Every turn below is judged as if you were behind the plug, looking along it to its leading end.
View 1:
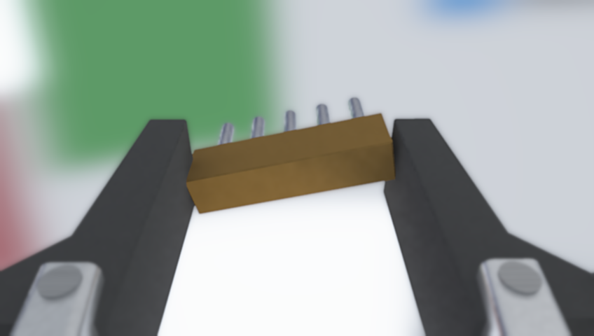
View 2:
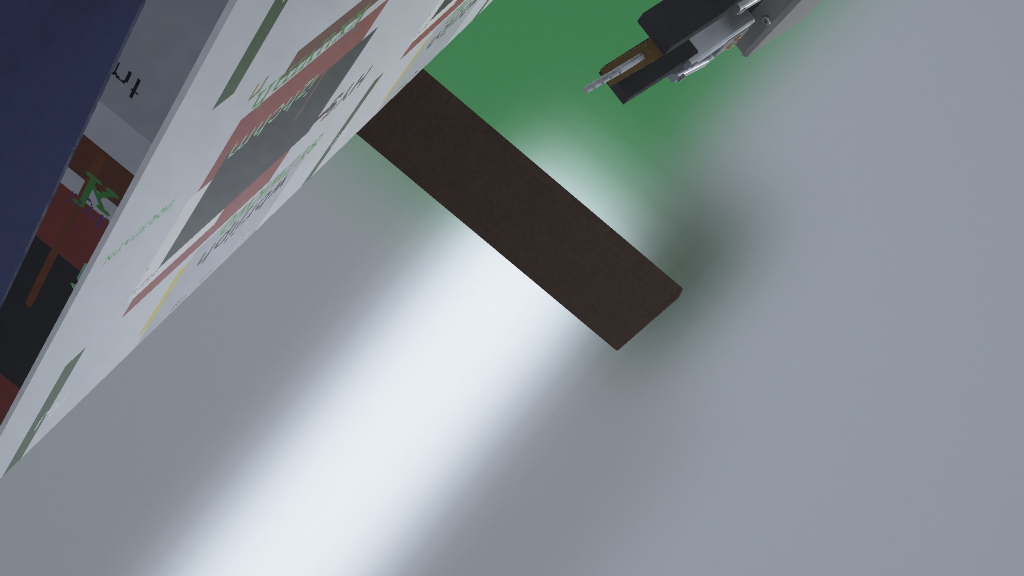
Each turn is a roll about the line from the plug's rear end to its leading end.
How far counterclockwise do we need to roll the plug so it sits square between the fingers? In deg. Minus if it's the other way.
-13

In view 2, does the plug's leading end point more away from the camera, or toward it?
toward

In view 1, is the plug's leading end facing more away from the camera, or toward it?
away
